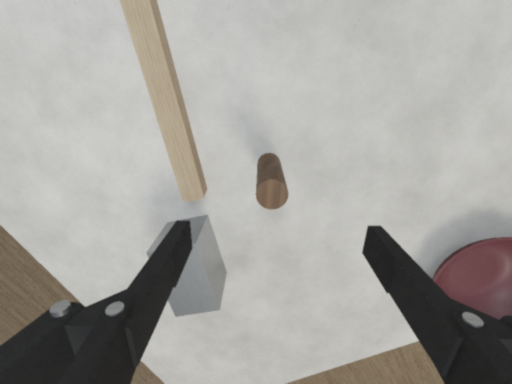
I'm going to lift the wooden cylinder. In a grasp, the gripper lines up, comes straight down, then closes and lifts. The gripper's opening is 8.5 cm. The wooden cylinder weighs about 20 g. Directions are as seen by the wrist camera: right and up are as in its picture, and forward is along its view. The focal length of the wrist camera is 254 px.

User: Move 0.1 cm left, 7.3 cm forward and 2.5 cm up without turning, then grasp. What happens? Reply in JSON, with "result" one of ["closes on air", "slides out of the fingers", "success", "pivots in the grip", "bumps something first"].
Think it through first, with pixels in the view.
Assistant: Open fingertips: (213, 186) and (322, 189)
Their height above the table: 5.9 cm
Way in: clear.
The fingers overlap it by 2.0 cm from their tips.
Width at the pads: 2.3 cm
Once gripped, the pads press on it head-on.
Weight: about 20 g
Center of mass: (270, 176), 0.3 cm horizontally from the middle of where it's gripped
The pads can hold that.
Answer: {"result": "success"}
